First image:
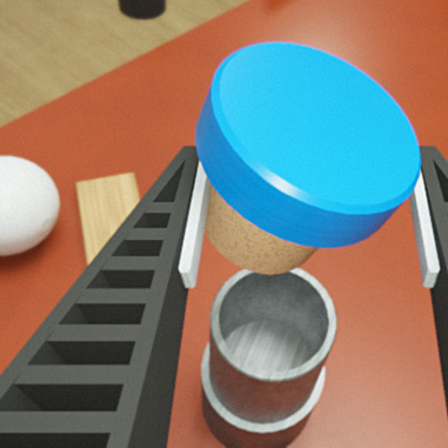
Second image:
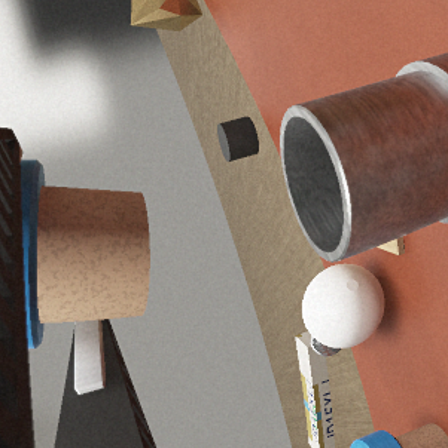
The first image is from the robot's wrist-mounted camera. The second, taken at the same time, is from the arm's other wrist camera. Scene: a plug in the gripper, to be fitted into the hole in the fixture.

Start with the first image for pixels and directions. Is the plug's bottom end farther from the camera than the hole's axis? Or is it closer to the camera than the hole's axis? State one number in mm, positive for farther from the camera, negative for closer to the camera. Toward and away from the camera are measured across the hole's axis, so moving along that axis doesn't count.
2

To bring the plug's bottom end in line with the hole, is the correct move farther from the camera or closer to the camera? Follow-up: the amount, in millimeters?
closer, 2 mm

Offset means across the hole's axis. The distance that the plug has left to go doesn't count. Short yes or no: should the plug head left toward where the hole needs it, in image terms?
No

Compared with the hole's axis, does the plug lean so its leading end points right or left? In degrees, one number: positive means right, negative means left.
-15

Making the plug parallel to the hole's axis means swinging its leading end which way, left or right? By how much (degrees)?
right, 15°
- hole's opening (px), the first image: (274, 316)
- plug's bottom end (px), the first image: (260, 219)
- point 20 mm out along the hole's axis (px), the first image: (283, 276)
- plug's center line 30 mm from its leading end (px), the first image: (320, 123)
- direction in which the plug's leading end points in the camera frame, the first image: [-0.40, 0.62, 0.67]
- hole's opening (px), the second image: (310, 184)
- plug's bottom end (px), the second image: (140, 253)
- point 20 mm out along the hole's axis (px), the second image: (218, 212)
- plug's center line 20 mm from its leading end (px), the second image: (42, 254)
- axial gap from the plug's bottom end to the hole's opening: 37 mm
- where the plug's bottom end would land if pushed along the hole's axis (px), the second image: (306, 206)
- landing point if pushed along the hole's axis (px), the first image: (249, 304)

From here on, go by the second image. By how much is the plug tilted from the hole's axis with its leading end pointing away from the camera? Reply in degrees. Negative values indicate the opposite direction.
8

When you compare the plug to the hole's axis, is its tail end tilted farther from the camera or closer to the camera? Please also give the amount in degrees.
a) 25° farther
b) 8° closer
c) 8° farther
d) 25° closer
b

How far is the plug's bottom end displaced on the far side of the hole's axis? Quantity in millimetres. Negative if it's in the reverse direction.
6
